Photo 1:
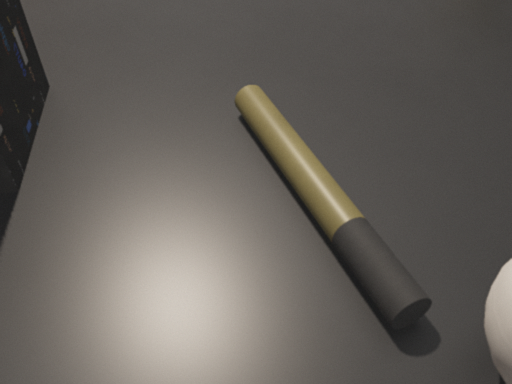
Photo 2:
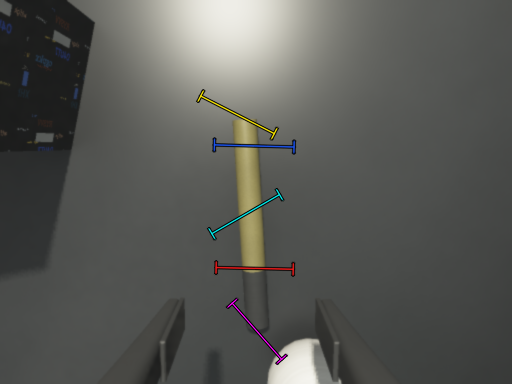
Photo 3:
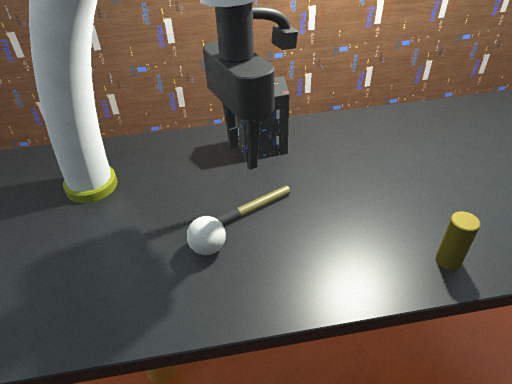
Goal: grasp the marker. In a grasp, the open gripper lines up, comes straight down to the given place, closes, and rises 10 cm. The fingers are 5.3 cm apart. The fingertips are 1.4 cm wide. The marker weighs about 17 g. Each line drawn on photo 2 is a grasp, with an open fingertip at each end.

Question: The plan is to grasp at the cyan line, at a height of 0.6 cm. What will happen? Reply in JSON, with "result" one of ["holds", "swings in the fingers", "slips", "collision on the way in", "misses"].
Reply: {"result": "holds"}
